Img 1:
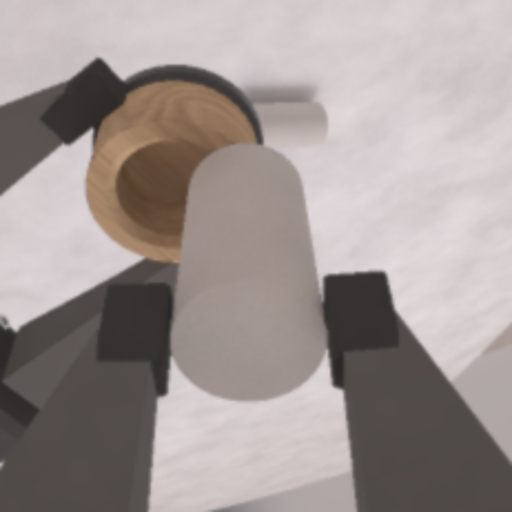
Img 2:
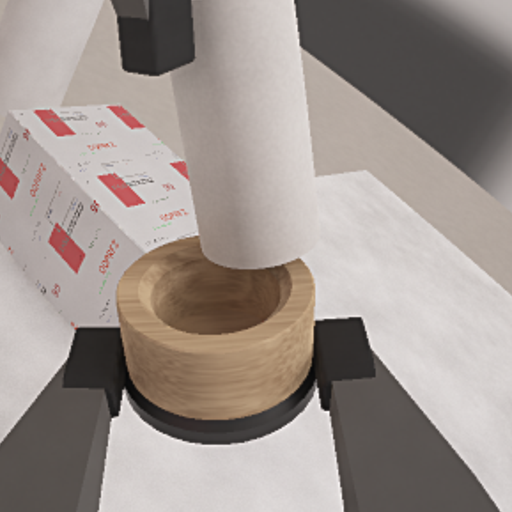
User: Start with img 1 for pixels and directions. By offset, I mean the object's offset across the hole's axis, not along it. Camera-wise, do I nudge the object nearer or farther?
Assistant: farther

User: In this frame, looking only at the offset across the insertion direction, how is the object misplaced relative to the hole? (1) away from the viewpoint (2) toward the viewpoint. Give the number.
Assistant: 2

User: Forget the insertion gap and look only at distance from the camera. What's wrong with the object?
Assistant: Too close to the camera.

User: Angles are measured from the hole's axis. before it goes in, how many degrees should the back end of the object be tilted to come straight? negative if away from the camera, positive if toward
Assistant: -7.3°

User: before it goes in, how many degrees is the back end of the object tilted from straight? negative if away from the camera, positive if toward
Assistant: +7.3°

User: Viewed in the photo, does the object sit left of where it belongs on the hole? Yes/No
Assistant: No

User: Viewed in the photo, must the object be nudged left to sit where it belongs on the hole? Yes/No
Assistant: Yes

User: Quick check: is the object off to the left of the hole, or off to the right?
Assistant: It's off to the right.
